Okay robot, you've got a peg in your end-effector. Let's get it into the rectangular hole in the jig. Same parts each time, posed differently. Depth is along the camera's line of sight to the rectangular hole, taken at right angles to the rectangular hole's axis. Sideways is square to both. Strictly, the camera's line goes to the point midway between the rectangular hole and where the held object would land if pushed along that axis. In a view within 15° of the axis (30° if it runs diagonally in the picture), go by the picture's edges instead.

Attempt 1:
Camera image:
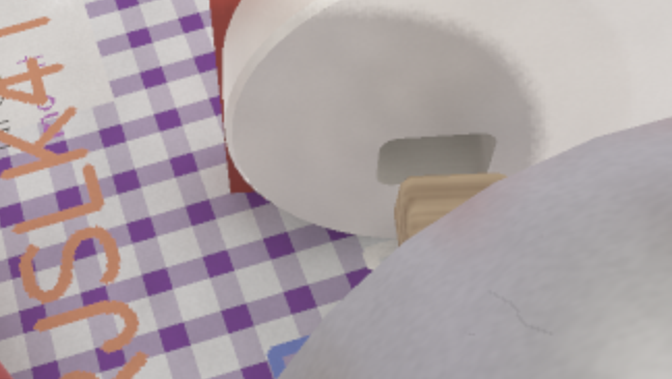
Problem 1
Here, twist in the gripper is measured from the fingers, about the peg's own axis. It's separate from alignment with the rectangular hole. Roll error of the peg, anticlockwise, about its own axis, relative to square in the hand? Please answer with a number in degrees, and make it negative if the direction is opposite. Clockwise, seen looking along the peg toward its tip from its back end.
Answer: 2
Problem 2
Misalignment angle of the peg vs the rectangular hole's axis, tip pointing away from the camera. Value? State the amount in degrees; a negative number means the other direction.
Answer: 0
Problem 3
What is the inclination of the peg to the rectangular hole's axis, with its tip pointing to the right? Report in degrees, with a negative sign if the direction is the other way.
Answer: 0

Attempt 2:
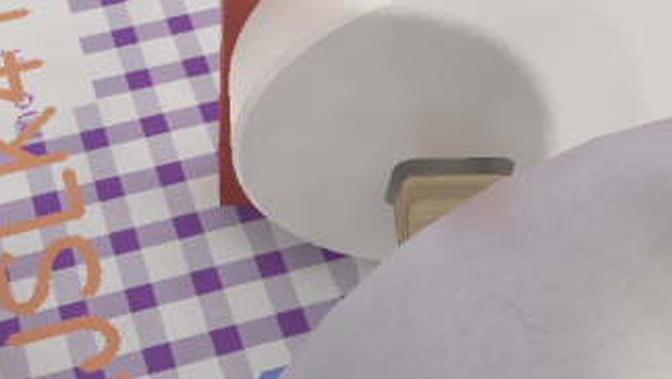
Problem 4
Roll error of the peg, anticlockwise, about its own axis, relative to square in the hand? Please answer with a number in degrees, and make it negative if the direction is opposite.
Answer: 0
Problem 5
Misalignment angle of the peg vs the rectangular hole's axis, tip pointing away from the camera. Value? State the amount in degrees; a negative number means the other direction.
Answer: 0
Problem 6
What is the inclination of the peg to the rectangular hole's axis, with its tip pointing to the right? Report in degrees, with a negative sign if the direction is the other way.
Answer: 0

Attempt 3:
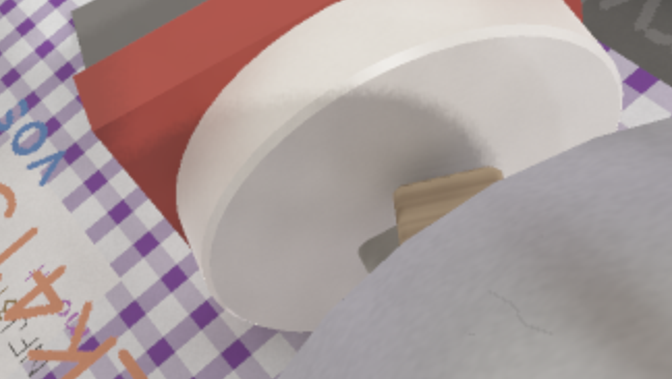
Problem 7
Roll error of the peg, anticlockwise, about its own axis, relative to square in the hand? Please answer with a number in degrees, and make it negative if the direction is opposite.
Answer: 22
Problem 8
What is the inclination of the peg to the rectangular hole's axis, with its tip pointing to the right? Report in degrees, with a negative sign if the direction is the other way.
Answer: 18

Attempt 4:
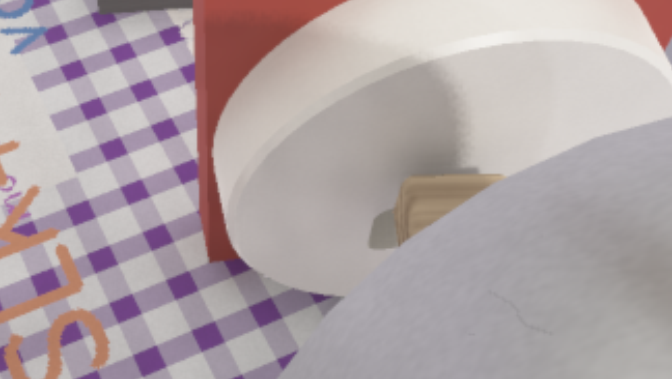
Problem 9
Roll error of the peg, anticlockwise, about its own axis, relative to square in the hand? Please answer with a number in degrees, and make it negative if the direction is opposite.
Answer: 0
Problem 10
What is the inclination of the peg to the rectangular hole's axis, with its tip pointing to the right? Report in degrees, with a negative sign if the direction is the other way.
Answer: 8

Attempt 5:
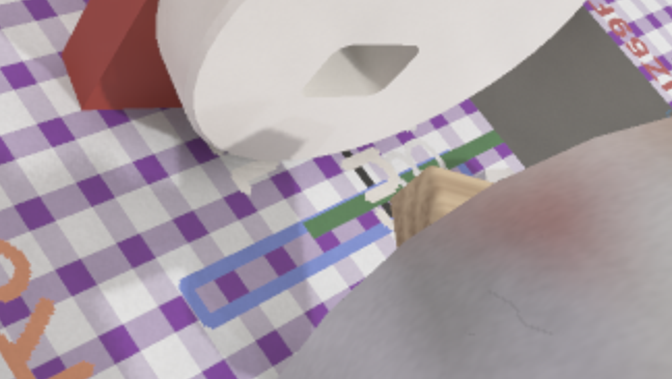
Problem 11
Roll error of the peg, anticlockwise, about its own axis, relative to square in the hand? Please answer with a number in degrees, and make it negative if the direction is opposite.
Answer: -26
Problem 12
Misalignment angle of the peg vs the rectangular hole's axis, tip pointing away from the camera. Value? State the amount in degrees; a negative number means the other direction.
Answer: 15
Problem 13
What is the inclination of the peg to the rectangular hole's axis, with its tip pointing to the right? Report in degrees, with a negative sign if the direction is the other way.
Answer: 15

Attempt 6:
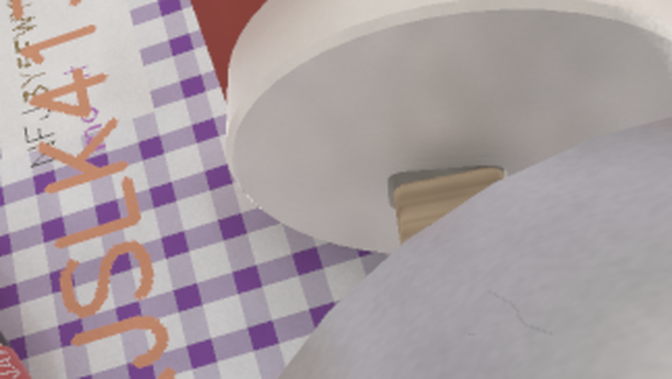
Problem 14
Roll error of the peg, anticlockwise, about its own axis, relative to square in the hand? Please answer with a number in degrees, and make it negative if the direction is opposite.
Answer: 19
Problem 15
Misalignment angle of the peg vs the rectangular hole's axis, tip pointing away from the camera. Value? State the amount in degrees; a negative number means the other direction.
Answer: 4
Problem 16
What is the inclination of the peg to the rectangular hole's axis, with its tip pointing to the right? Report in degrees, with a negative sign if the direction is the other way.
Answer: -4

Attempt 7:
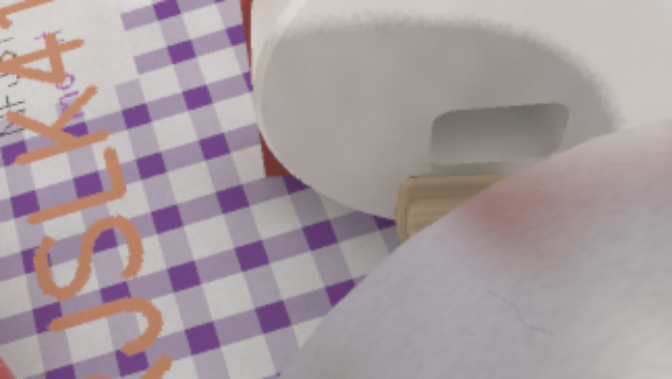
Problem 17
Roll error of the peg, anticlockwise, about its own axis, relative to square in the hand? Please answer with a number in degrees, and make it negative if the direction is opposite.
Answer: 2
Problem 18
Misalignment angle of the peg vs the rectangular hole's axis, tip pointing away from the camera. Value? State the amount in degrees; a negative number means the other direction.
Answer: 0
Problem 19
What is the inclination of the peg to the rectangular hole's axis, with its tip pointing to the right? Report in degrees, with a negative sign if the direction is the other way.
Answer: -1

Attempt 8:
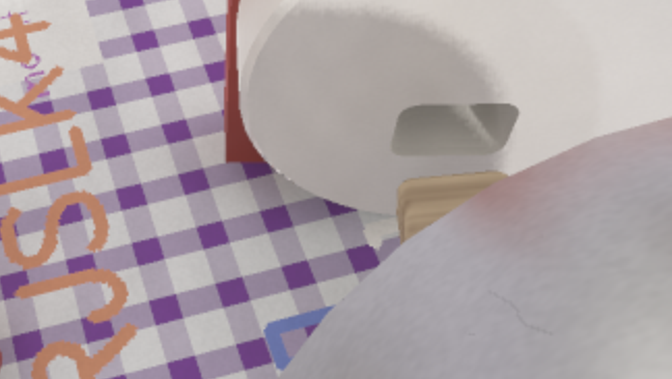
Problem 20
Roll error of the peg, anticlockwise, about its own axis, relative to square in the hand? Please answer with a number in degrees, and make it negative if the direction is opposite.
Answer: 8
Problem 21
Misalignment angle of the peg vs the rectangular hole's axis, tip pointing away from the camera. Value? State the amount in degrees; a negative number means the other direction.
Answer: 0
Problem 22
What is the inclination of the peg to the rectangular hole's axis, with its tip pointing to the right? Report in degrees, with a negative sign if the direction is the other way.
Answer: 0
